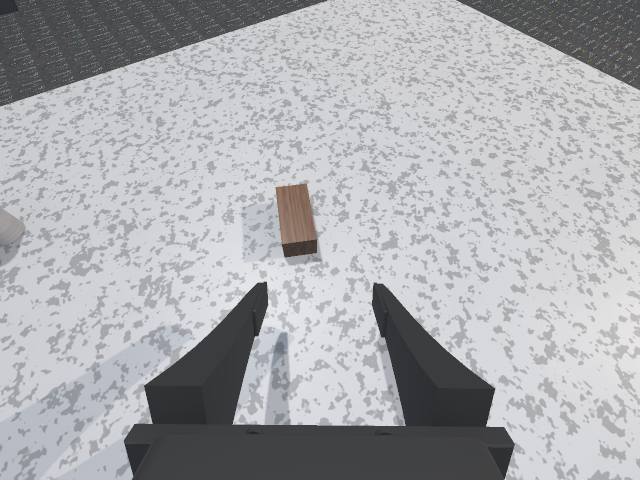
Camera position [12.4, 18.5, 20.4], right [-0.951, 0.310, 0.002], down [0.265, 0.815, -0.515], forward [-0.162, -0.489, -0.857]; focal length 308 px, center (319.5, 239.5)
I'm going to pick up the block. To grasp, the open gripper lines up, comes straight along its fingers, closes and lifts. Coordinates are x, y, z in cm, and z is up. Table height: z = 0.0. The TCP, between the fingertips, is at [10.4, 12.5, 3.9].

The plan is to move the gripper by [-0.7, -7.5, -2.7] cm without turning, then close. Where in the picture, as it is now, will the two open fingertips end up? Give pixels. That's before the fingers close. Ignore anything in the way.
[259, 214] and [336, 215]

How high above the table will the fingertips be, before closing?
1.2 cm

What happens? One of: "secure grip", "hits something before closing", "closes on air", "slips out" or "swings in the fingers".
secure grip

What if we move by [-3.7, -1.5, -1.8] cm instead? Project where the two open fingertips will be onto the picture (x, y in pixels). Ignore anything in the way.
[321, 266] and [411, 267]

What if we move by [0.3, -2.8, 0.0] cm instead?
[253, 253] and [350, 254]

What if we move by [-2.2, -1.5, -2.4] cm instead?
[299, 276] and [388, 276]

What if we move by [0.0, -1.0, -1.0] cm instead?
[266, 284] and [363, 285]

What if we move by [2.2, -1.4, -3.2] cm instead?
[237, 301] and [326, 302]

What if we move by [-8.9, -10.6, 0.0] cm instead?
[348, 137] and [424, 137]
